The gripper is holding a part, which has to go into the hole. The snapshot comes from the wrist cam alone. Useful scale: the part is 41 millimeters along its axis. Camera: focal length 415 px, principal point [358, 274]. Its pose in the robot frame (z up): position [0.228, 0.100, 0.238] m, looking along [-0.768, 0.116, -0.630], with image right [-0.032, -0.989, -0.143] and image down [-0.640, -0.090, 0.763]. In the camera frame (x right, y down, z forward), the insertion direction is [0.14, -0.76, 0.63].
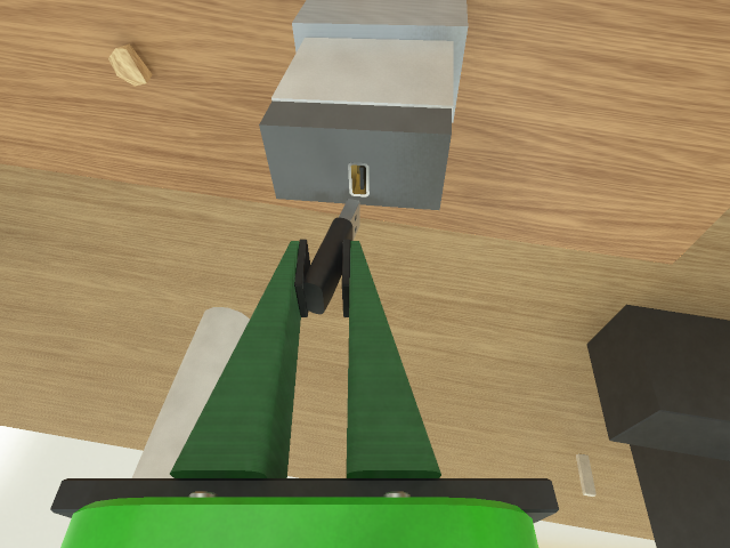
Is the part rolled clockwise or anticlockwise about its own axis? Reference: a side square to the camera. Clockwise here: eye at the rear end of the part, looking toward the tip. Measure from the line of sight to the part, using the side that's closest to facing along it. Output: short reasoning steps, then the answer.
Across its tip, its midline runs from [348, 211] to [360, 213]
Square to the camera, that would run from [348, 209] to [359, 215]
So it's rolled about 19° anticlockwise
Answer: anticlockwise
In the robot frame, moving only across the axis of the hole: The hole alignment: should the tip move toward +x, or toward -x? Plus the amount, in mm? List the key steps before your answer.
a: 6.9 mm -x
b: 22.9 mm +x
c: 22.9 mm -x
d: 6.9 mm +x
Move to the right ≈ -0.9 mm, along [-0.21, -0.98, 0.00]
Move further from the camera ≈ -6.8 mm, along [-0.98, 0.21, 0.00]
x: -0.9 × -0.21 + -6.8 × -0.98 = 6.9 mm
Answer: d
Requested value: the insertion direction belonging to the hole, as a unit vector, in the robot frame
[0.00, 0.00, -1.00]
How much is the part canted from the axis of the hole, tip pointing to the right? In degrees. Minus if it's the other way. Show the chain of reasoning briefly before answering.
Tip at [354, 212]
30 mm back along its center line: [325, 273]
If it were straight, that would be at [339, 276]
The difference has a component of 14.7 px to the left
At about 3.21 px/mm, that's 14.7 / 3.21 = 4.6 mm
Its rear end leans asin(4.6 / 30) = 9° that way, so its tip points to the right
Answer: 9
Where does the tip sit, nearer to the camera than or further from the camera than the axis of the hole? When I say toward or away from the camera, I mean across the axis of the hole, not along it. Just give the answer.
further
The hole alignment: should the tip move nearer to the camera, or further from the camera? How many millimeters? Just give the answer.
nearer, 6.8 mm
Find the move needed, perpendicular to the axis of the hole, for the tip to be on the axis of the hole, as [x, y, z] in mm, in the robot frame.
[6.8, -0.5, 0.0]
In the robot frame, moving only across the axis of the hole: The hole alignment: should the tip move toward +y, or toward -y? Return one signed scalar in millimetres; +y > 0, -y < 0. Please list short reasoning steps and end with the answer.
Move to the right ≈ -0.9 mm, along [-0.21, -0.98, 0.00]
Move further from the camera ≈ -6.8 mm, along [-0.98, 0.21, 0.00]
y: -0.9 × -0.98 + -6.8 × 0.21 = -0.5 mm
Answer: -0.5
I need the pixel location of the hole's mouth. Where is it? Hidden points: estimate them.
[358, 180]
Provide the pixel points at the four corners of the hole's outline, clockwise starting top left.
[350, 164], [365, 165], [366, 194], [352, 193]
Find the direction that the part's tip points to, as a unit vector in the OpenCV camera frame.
[0.29, -0.73, 0.62]
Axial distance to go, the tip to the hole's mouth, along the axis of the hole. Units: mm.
9.6 mm
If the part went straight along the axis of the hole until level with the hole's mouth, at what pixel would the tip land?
[358, 194]
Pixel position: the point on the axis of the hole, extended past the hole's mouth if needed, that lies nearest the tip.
[354, 197]
